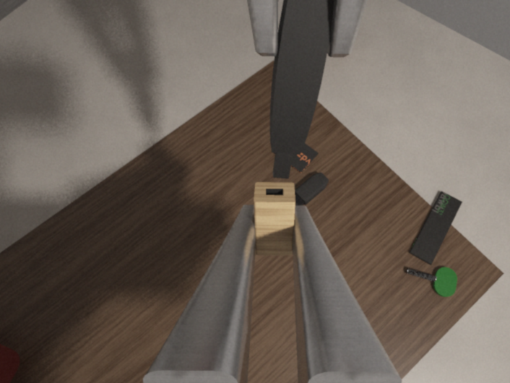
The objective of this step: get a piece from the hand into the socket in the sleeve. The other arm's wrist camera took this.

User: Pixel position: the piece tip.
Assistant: (280, 176)

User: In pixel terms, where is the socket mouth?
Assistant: (274, 191)

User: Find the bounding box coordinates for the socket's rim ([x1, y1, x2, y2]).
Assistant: [265, 188, 283, 195]

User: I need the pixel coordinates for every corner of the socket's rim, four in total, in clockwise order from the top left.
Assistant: (265, 188), (283, 188), (283, 195), (265, 195)

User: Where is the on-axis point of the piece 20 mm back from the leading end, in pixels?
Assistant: (290, 114)

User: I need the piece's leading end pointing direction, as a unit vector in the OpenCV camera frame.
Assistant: [-0.13, 0.81, 0.57]

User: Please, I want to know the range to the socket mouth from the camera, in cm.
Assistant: 11.2 cm

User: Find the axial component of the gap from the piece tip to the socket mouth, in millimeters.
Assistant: 5

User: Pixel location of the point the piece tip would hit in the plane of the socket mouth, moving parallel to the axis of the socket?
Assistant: (280, 188)

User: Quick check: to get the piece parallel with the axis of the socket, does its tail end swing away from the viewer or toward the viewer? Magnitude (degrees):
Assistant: 5° toward

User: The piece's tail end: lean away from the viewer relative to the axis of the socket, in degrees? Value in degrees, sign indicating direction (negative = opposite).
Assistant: +5

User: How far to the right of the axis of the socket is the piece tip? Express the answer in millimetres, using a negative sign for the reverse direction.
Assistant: +2

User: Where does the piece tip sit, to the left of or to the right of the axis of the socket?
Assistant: right

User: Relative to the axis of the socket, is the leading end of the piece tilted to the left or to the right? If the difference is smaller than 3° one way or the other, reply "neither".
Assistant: left

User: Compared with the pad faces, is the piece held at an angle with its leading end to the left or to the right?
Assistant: left

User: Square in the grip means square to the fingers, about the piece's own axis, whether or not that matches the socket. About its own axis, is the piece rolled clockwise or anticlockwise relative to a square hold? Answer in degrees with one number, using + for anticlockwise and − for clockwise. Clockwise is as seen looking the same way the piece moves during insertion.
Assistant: +4

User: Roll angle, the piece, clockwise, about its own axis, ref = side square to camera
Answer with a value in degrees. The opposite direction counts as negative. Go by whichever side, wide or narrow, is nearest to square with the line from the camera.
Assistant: -9

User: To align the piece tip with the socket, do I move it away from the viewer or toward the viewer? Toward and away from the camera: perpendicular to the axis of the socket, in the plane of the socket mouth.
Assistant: toward

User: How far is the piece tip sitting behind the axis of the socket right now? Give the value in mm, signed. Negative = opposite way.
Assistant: +2
